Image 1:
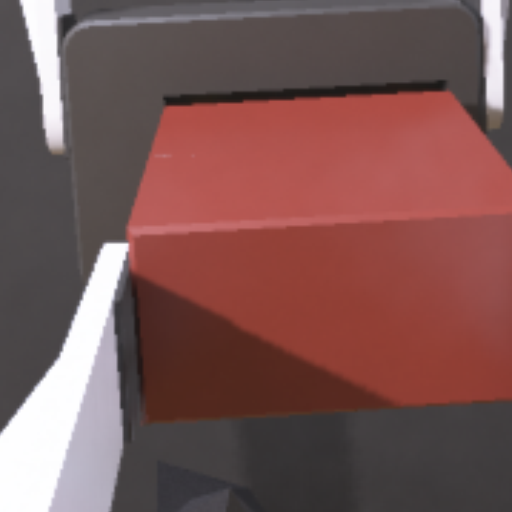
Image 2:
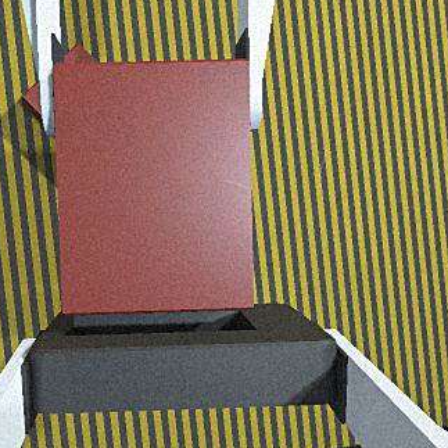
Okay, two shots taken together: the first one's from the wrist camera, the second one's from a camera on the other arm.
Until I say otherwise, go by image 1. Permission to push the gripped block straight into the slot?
Yes. It's lined up and straight, so slide it straight in.

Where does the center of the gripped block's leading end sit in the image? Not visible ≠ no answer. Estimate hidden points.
(310, 167)

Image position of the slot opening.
(309, 160)

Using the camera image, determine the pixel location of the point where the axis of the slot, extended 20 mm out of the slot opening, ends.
(315, 191)

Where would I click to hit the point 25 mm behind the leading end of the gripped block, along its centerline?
(318, 210)

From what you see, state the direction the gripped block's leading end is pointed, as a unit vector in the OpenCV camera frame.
[-0.03, -0.16, 0.99]

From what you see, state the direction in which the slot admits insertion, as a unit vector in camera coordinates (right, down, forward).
[-0.03, -0.16, 0.99]

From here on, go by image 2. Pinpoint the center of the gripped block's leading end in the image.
(157, 304)

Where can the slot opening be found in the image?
(158, 322)

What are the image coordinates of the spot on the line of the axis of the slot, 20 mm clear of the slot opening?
(156, 255)

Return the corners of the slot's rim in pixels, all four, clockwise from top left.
(73, 315), (240, 310), (256, 329), (60, 336)

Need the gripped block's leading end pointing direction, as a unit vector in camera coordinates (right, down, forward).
[0.03, 1.00, 0.06]

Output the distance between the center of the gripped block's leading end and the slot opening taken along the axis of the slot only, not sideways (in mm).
5

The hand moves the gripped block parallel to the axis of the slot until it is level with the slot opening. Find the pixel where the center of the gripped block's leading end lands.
(158, 322)

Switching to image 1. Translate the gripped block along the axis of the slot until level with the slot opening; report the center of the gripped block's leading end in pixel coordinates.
(309, 160)
